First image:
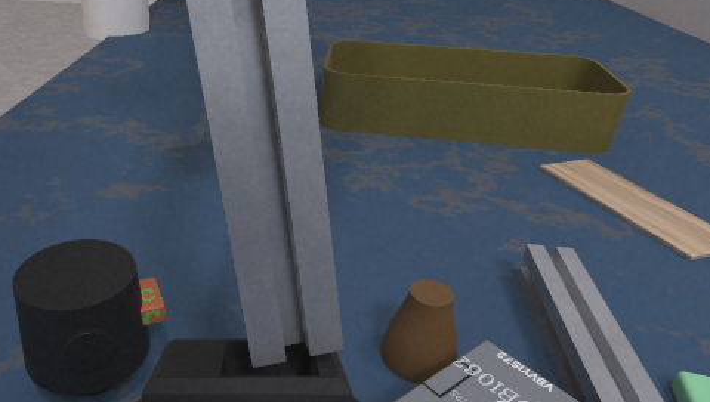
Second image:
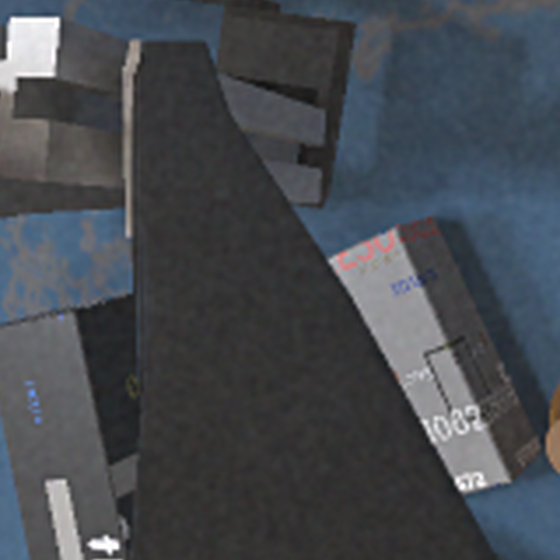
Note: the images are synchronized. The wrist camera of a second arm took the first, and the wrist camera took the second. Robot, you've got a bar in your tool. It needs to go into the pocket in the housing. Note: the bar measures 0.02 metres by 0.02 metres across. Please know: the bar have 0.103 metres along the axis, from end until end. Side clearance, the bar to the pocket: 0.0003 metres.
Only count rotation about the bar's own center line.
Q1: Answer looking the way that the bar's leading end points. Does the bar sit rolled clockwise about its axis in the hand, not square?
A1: Yes
